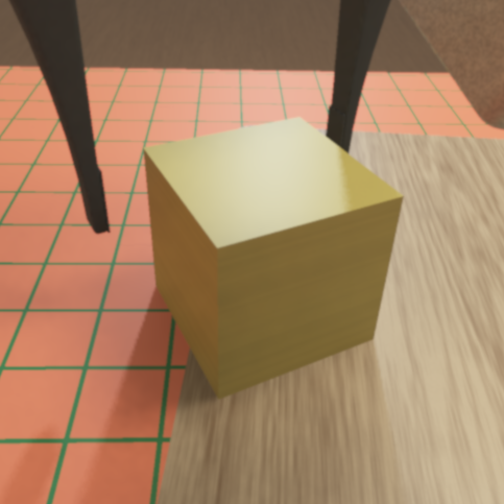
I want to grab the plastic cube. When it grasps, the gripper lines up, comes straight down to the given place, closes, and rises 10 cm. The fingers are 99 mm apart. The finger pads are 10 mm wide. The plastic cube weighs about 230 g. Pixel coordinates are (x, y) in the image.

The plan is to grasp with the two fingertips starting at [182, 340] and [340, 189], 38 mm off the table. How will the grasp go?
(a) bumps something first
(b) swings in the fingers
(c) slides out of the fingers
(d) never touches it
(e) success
e
